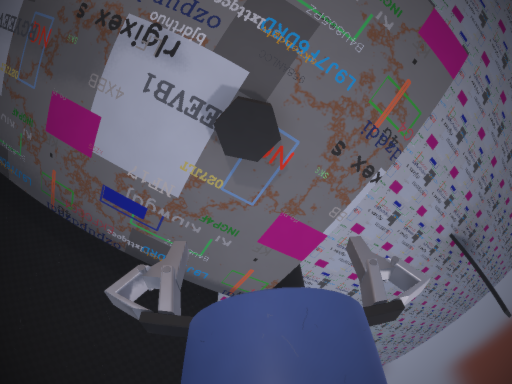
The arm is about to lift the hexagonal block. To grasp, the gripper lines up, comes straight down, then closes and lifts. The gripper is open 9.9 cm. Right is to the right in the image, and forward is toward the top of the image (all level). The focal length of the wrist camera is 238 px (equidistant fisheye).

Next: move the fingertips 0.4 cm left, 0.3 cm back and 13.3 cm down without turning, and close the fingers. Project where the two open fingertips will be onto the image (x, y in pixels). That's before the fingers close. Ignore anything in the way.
(211, 162) and (302, 161)

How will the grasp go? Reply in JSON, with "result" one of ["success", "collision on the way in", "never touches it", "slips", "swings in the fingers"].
{"result": "never touches it"}

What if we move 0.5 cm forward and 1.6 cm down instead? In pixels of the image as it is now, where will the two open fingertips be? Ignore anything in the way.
(191, 224) and (341, 221)

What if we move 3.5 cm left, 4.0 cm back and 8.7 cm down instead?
(178, 216) and (276, 214)

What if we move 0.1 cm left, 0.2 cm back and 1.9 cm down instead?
(192, 230) and (337, 226)

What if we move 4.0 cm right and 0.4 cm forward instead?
(253, 243) and (400, 233)
